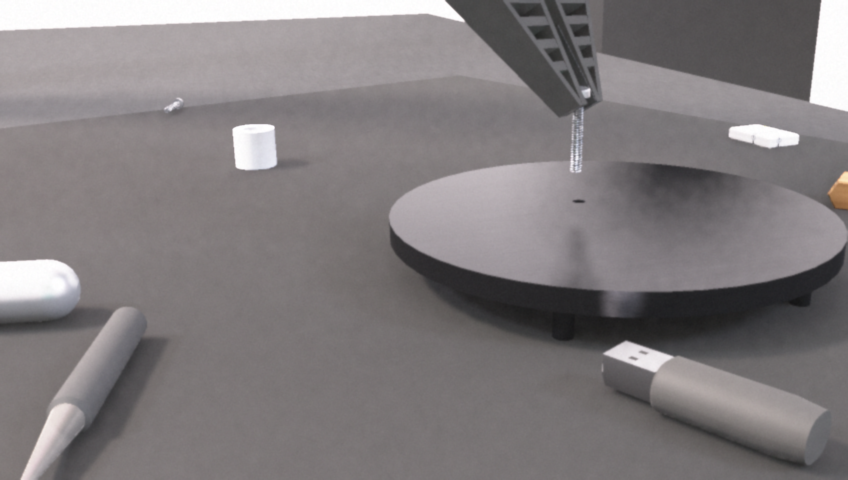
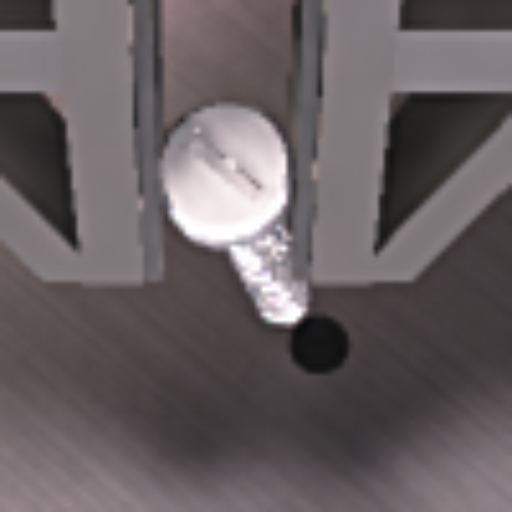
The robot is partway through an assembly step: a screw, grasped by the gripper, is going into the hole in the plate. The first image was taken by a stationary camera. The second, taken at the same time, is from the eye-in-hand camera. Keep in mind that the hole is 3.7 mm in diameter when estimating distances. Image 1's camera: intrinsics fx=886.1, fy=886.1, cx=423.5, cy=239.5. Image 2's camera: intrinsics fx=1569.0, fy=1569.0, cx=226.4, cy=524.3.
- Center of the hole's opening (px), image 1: (578, 201)
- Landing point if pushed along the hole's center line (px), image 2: (287, 338)
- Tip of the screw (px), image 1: (575, 171)
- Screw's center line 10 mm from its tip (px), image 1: (577, 137)
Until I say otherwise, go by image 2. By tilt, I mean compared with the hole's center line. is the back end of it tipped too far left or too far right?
left
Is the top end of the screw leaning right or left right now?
Left
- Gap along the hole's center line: 9.2 mm
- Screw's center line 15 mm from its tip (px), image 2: (249, 224)
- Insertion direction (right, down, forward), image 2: [0.06, 0.13, 0.99]
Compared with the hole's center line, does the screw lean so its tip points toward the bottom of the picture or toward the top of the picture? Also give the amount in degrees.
3 degrees up
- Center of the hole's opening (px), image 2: (319, 344)
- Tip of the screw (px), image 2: (283, 297)
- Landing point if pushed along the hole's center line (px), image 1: (574, 202)
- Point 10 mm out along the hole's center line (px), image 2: (319, 300)
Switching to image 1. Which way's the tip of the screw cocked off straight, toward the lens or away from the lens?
Away
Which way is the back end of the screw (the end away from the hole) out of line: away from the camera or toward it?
Toward it
